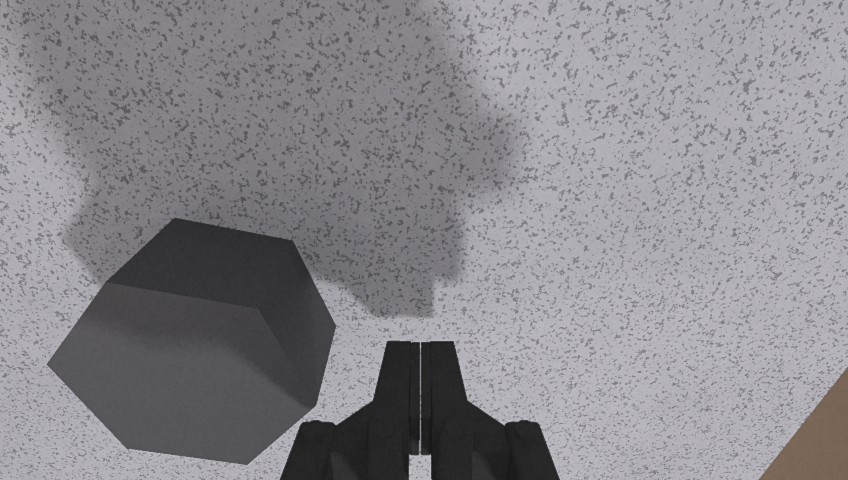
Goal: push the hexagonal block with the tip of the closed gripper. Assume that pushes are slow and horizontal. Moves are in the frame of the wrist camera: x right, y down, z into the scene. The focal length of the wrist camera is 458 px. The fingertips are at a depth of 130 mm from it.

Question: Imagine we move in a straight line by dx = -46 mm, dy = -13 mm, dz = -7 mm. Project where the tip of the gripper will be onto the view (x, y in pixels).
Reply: (247, 320)

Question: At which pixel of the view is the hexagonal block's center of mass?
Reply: (211, 342)

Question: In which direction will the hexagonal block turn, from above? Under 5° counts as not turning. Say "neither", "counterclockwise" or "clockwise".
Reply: counterclockwise

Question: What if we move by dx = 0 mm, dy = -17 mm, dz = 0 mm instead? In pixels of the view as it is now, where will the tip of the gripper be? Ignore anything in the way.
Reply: (420, 299)
